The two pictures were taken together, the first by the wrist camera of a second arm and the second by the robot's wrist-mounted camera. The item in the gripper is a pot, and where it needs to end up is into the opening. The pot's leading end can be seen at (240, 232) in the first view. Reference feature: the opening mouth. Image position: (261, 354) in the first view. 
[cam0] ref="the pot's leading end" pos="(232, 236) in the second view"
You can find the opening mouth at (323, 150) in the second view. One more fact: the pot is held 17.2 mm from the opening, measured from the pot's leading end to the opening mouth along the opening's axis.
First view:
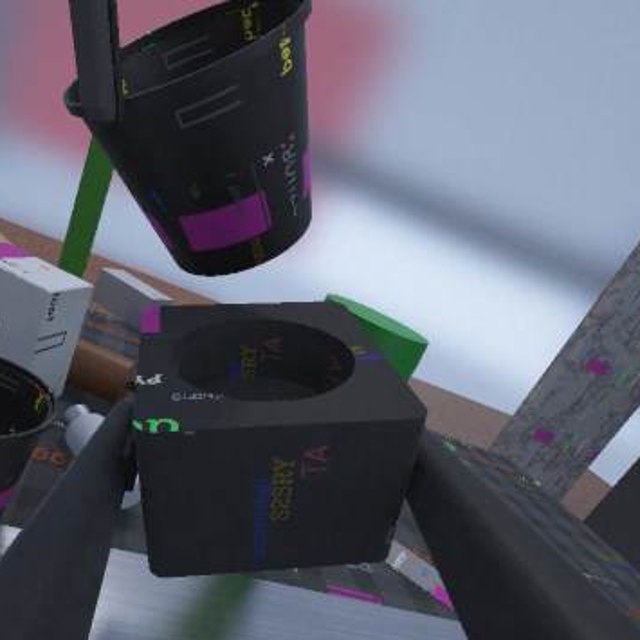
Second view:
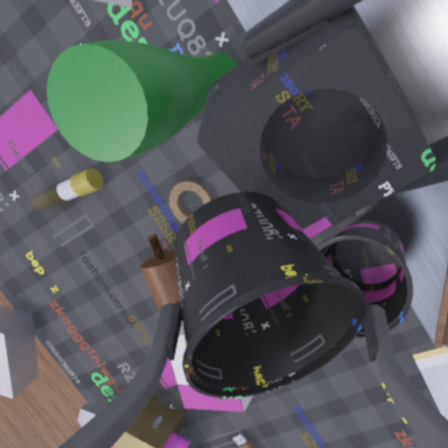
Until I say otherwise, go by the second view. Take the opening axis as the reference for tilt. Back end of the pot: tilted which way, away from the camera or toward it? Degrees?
Away from the camera, 10°
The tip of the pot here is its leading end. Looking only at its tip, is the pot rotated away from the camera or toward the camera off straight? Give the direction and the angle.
Toward the camera, 10°
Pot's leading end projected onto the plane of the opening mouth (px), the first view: (239, 297)
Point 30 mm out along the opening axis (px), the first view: (269, 209)
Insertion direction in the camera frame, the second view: [-0.03, -0.65, 0.76]
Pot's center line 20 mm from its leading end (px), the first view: (215, 154)
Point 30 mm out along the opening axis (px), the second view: (330, 204)
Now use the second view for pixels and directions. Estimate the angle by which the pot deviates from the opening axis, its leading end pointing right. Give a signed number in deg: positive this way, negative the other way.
-21
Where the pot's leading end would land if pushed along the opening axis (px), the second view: (236, 205)
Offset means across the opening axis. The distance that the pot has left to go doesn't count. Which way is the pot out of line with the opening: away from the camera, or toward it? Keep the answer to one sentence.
It is out of line away from the camera.
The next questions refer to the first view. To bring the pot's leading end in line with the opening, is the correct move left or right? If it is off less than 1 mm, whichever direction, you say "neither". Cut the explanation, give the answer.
Right
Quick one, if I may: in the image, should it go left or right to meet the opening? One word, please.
right
